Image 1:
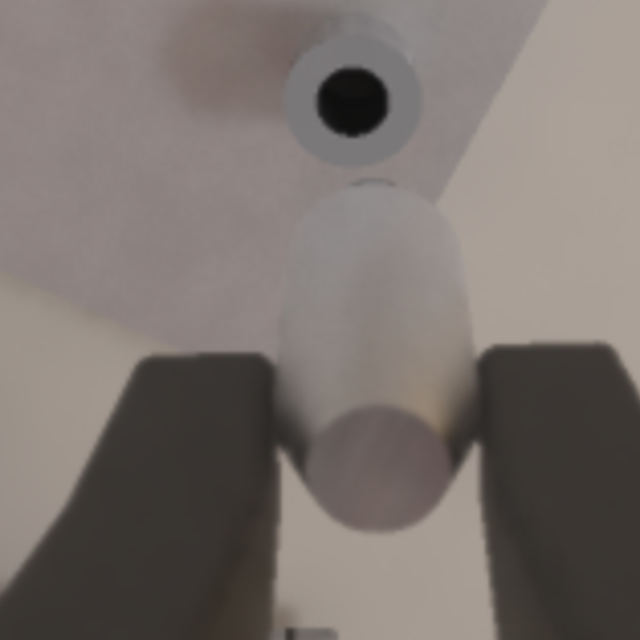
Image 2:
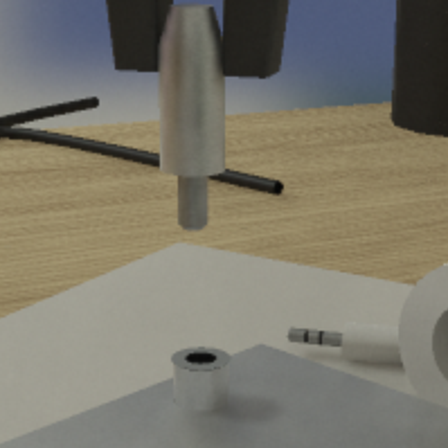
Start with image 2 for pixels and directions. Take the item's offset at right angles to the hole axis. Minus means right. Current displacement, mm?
1.4 mm
